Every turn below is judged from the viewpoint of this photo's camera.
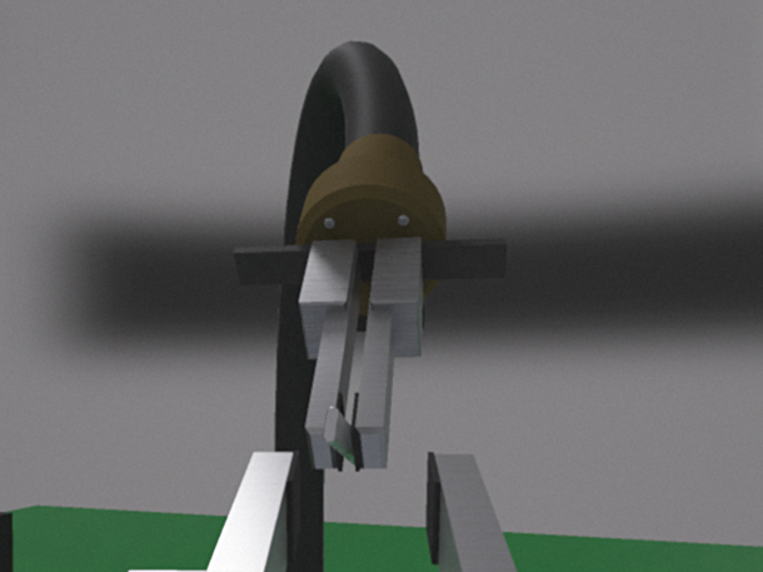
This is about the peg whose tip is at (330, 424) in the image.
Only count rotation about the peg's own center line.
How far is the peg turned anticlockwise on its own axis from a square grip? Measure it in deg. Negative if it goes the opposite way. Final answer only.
-7
